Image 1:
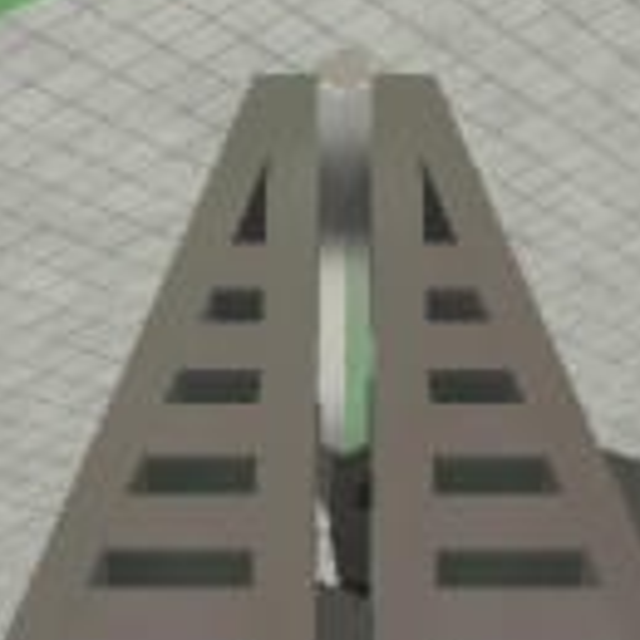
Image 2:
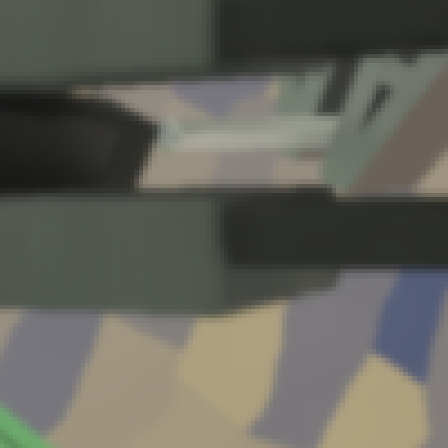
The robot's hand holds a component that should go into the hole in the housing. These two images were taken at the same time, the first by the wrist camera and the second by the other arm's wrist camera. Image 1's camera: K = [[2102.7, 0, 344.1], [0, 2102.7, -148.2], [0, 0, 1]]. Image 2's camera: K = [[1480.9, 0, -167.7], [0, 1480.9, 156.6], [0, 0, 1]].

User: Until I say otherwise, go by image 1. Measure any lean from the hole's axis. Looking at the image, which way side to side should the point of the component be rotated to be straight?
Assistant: Right
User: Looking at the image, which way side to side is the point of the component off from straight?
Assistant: Left
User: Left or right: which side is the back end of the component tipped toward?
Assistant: Right
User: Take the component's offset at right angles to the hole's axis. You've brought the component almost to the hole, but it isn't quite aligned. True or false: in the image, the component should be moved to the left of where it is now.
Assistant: False
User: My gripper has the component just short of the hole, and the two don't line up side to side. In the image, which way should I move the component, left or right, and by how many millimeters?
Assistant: Right, 1.9 mm
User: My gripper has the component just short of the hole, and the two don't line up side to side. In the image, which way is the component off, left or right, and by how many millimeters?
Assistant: Left, 1.9 mm
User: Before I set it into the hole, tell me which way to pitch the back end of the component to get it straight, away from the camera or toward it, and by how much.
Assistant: Away from the camera by 8°
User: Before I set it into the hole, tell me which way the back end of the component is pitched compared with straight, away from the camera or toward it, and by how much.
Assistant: Toward the camera by 8°
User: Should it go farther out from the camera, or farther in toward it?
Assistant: Farther out from the camera, 0.9 mm.
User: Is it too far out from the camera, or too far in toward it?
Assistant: Too far in toward the camera, 0.9 mm.
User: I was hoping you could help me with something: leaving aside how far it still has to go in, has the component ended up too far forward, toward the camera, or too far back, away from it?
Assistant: forward
